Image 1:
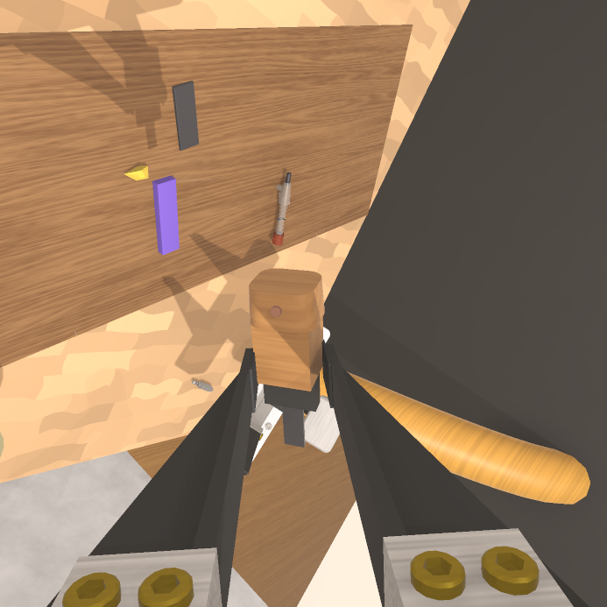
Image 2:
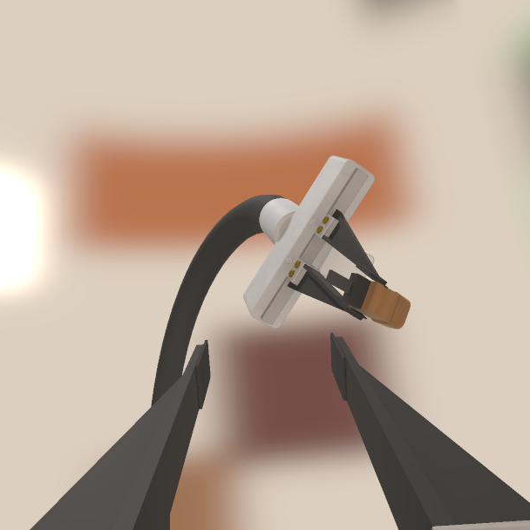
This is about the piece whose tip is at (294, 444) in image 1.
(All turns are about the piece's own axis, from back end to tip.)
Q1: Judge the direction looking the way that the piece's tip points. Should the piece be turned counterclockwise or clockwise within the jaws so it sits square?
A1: counterclockwise

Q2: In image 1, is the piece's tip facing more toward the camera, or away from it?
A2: away
